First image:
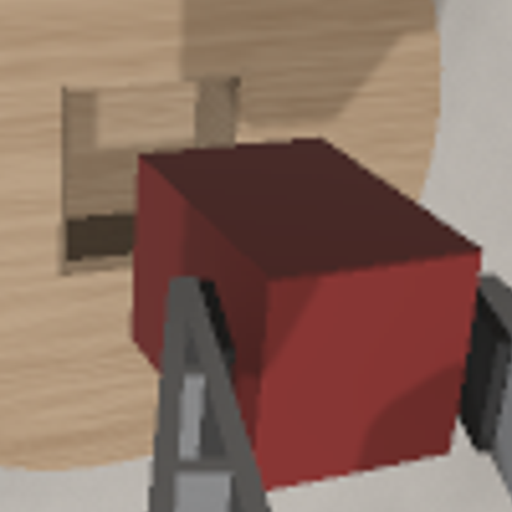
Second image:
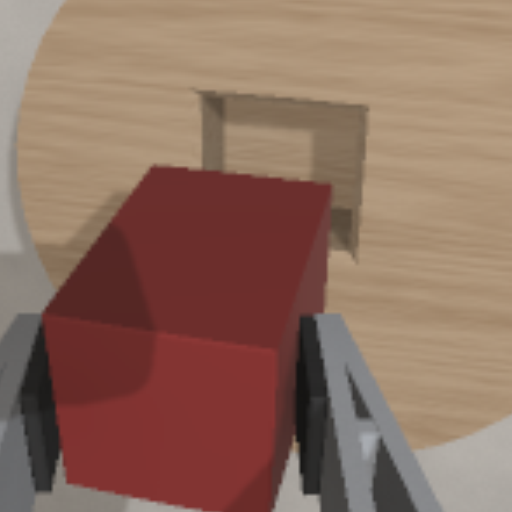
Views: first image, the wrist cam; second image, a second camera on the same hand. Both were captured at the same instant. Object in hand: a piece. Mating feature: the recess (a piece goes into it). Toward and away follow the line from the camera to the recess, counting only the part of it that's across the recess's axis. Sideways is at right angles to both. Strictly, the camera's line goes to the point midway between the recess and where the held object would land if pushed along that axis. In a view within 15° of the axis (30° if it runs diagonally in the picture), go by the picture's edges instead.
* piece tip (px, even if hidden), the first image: [225, 236]
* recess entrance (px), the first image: [157, 173]
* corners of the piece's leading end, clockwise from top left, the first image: [139, 155], [316, 138], [301, 310], [132, 334]
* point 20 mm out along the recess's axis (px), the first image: [198, 211]
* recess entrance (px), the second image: [275, 179]
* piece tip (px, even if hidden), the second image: [241, 252]
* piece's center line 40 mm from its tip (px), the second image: [178, 385]
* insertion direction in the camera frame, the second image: [0.25, -0.47, 0.84]
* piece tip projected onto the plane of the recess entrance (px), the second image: [274, 179]
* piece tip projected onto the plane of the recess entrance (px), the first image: [157, 173]

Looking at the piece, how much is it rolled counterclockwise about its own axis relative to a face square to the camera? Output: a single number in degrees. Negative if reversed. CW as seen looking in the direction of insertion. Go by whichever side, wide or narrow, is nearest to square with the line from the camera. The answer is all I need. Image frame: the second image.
20.8
